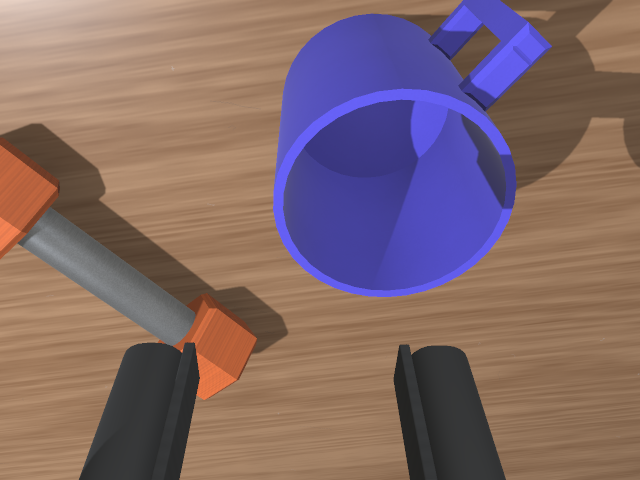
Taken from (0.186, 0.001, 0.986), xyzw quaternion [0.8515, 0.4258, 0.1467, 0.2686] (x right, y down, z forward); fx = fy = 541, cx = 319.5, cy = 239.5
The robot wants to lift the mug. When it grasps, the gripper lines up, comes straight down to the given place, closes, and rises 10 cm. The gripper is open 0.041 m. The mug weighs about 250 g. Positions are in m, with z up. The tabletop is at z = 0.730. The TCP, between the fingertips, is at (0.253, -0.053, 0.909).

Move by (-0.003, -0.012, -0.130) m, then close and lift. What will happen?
It's held firmly, and lifts cleanly.

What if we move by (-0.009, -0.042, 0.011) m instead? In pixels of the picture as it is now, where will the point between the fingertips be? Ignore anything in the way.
(113, 463)

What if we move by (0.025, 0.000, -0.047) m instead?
(349, 285)

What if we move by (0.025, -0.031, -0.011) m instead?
(263, 428)

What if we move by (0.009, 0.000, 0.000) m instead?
(325, 383)

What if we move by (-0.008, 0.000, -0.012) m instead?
(274, 298)

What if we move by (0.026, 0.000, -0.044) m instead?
(354, 295)

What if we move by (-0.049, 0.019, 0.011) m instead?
(181, 168)
